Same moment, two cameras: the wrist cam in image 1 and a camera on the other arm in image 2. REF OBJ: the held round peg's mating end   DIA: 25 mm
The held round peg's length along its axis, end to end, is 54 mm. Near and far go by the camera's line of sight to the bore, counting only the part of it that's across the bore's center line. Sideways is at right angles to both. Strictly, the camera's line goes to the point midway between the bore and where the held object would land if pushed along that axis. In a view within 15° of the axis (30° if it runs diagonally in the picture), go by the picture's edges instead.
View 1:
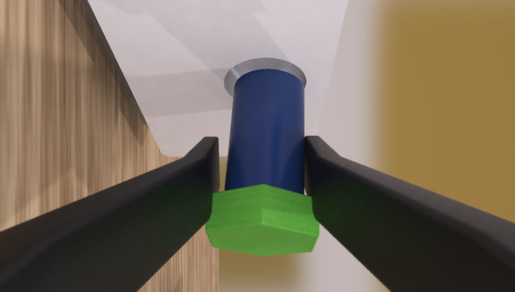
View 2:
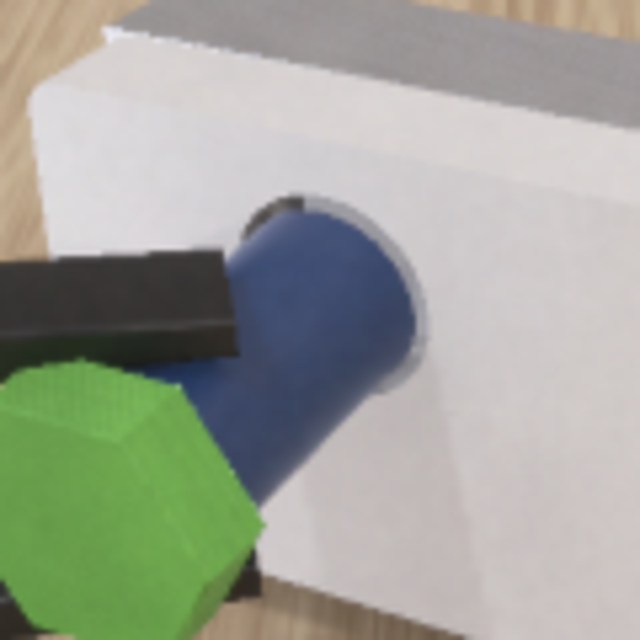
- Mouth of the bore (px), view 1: (265, 84)
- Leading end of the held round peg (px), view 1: (269, 90)
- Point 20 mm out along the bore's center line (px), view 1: (265, 133)
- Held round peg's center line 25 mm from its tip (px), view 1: (266, 154)
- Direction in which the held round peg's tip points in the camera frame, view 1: [0.05, -0.89, 0.46]
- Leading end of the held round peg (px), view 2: (330, 296)
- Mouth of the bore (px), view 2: (331, 297)
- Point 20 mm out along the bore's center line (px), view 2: (244, 370)
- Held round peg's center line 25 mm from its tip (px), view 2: (220, 399)
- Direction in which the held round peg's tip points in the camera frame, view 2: [0.49, -0.48, 0.73]
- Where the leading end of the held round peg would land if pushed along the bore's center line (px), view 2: (338, 289)
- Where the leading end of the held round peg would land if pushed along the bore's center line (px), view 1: (269, 86)

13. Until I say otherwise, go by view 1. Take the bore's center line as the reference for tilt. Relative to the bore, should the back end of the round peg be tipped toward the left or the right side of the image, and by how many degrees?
Toward the right side, 3 degrees

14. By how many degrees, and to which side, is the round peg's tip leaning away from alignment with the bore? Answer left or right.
3 degrees, right
